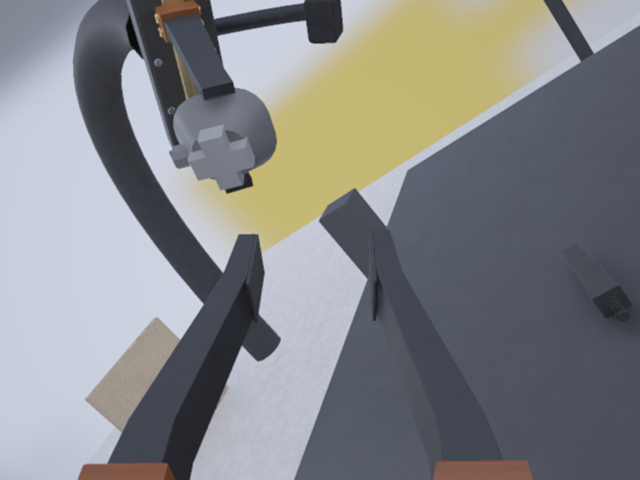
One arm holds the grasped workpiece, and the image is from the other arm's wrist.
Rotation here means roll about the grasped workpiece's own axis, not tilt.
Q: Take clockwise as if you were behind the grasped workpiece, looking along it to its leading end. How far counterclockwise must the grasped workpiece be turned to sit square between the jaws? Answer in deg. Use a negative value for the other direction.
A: +10
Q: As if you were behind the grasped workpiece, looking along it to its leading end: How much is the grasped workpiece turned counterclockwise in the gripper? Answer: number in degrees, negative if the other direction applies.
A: -10
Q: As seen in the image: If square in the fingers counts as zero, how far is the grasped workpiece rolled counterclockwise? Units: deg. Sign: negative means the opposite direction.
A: +10
